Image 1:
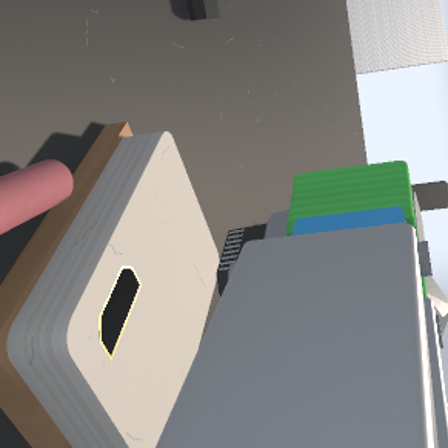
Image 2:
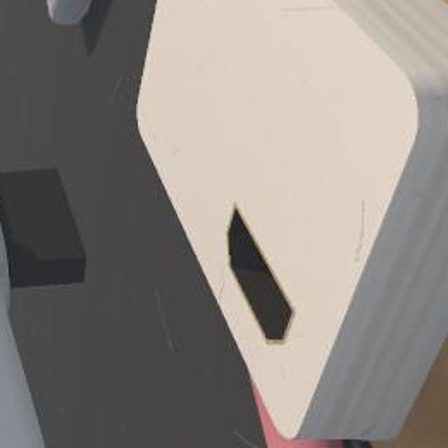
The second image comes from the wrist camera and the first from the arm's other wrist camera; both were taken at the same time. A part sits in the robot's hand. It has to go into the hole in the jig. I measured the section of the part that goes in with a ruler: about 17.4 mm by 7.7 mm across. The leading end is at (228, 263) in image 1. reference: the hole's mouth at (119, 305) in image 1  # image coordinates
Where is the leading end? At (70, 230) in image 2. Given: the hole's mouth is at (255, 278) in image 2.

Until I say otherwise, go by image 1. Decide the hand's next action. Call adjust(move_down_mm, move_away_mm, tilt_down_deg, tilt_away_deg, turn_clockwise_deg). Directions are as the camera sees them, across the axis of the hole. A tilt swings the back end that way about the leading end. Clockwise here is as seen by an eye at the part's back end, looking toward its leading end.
adjust(5.9, -6.0, 3, 5, 0)
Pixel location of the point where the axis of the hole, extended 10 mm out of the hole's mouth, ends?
(165, 300)
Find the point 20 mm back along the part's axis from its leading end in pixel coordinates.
(317, 247)
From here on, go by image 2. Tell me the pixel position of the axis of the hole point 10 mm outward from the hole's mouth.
(176, 278)
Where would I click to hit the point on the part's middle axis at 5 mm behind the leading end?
(34, 233)
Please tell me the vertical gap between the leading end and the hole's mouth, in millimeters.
21.8
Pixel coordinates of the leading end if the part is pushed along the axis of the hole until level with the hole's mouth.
(231, 230)
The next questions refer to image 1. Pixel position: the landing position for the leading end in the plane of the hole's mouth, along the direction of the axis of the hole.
(132, 274)
